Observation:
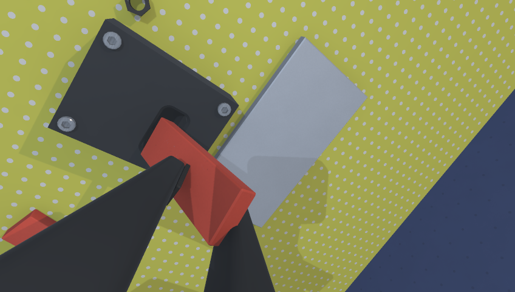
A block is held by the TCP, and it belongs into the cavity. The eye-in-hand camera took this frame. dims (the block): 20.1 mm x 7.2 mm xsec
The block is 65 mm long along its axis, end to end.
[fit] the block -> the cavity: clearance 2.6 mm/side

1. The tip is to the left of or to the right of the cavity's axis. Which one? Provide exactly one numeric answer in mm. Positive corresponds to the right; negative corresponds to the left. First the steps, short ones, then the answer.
Tip at (157, 138), cavity at (164, 133)
Gap along the axis ≈ 2.7 mm
Pushed straight in, it lands at (157, 135)
Its miss has a component of 7.1 px to the left
Scale that way ≈ 2.21 px/mm
Offset = 7.1 / 2.21 = 3.2 mm
So: -3.2
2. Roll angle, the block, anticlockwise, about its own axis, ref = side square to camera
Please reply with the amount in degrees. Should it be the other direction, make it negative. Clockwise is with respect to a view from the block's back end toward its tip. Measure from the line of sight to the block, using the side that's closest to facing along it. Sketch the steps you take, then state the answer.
Across its tip, its midline runs from (147, 155) to (167, 120)
Square to the camera, that would run from (140, 151) to (172, 124)
So it's rolled about 23° anticlockwise
So: 23
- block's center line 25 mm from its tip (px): (179, 161)
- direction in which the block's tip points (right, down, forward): [-0.60, -0.40, 0.69]
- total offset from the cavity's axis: 3.4 mm
